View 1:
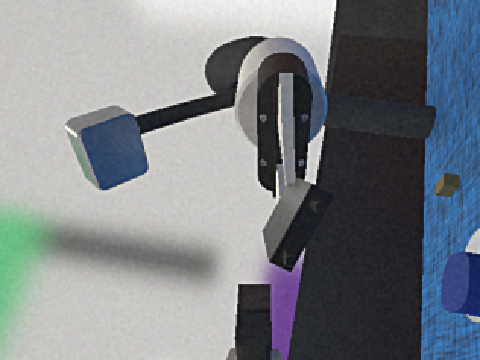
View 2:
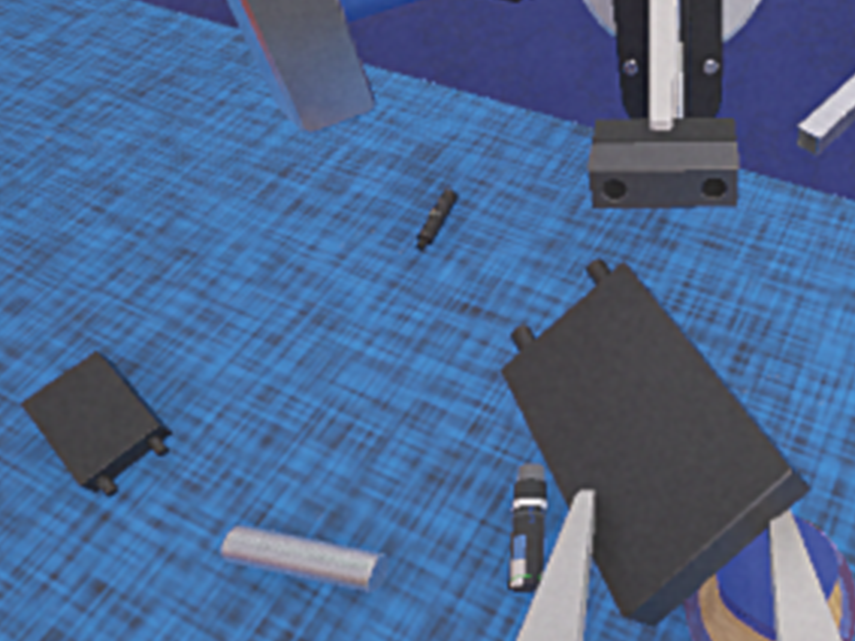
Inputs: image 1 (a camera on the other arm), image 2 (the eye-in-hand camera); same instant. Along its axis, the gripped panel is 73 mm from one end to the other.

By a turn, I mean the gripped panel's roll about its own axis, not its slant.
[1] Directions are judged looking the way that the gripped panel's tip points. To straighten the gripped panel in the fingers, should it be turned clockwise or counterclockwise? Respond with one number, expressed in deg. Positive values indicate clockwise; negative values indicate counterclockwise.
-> 29
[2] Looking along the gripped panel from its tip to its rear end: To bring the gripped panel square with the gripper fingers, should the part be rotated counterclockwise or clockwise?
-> Counterclockwise
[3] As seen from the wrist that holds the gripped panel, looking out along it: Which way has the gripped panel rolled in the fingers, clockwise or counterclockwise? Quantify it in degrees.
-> Counterclockwise, 29°
